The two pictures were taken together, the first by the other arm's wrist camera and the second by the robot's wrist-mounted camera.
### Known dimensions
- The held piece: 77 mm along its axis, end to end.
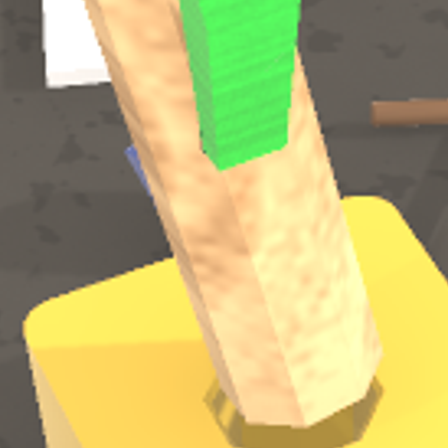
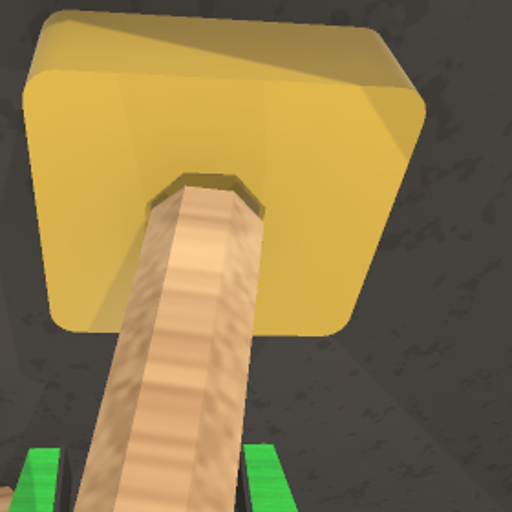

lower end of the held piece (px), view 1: x=302, y=371
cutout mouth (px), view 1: x=294, y=394
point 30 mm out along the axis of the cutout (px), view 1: x=284, y=245
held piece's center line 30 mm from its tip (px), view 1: x=249, y=207
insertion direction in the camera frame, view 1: [0.04, 0.61, 0.79]
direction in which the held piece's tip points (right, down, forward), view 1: [0.23, 0.67, 0.70]
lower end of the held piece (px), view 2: x=206, y=233
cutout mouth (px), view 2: x=203, y=227
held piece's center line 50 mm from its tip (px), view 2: x=167, y=452
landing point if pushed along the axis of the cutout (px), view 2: x=204, y=221
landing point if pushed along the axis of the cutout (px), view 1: x=303, y=391

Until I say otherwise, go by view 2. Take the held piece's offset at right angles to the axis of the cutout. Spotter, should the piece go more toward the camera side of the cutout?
No

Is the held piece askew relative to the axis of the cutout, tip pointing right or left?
right

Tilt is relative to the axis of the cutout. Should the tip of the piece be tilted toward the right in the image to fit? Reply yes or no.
no

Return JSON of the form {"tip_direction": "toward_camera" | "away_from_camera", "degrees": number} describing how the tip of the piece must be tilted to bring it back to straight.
{"tip_direction": "away_from_camera", "degrees": 6}

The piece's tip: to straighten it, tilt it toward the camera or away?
Away, by 6°.
